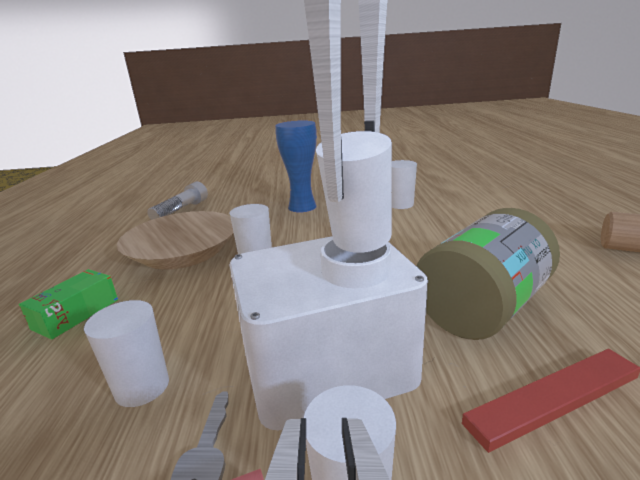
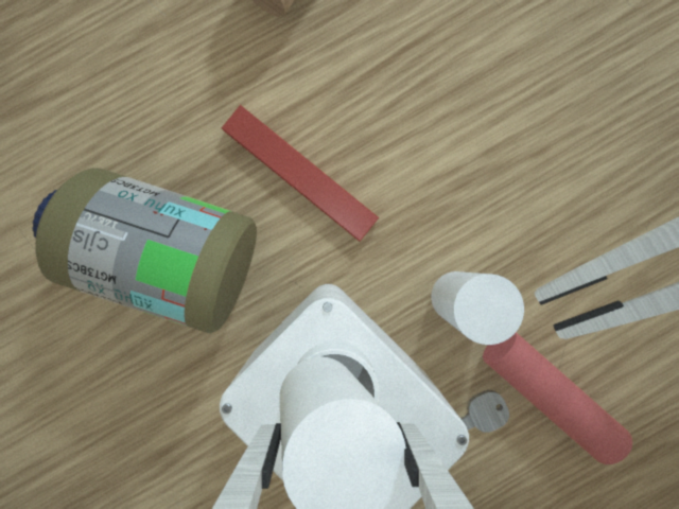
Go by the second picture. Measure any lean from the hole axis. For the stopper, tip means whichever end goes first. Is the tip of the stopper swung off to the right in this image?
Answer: No.
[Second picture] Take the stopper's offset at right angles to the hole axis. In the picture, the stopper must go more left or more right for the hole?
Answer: More right
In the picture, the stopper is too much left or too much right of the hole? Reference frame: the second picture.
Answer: Too much left
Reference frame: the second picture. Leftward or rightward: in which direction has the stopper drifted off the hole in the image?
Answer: Leftward
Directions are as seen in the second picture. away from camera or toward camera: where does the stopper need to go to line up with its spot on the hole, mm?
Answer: away from camera, 1.0 mm
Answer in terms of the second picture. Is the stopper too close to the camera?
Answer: Yes.
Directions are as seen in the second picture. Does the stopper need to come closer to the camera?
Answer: No.
